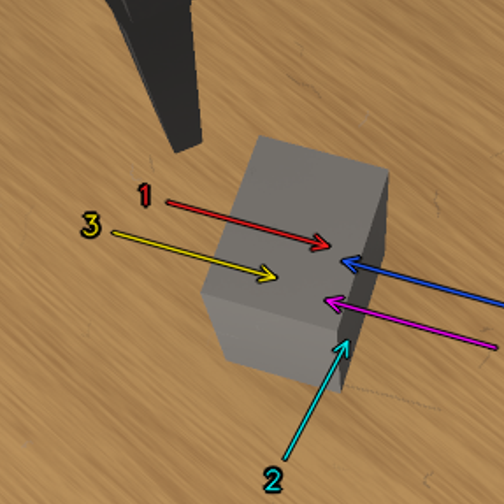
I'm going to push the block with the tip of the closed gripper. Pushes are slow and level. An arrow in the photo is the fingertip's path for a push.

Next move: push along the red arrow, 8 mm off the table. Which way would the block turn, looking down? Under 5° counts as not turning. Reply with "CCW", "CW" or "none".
CW
